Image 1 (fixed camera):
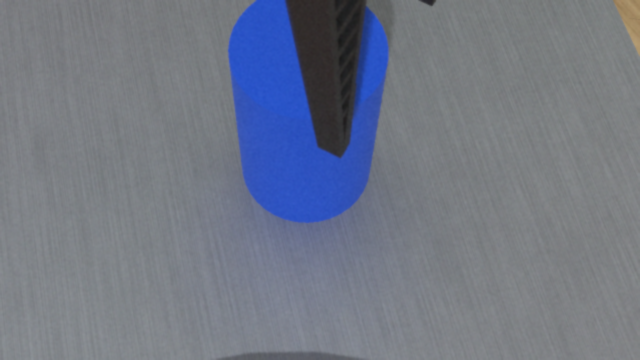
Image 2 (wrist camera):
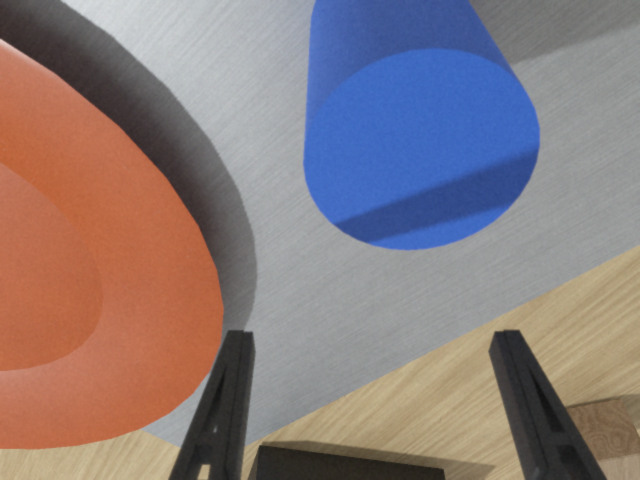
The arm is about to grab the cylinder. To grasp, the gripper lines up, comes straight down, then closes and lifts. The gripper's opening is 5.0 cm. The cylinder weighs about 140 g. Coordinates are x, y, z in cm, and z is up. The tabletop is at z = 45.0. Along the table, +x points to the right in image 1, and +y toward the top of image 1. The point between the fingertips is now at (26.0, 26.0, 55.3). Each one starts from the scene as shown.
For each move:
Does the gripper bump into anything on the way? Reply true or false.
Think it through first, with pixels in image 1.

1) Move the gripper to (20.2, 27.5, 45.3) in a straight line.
Path of the gripper's tip: (381, 67) to (206, 177)
Height above the table: 10.3 cm to 0.3 cm
After 3.0 cm, a finger hits the cylinder at (356, 34).
Answer: true

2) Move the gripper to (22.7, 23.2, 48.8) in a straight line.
Path of the gripper's tip: (381, 67) to (265, 247)
Height above the table: 10.3 cm to 3.8 cm
After 3.1 cm, a finger hits the cylinder at (361, 76).
Answer: true
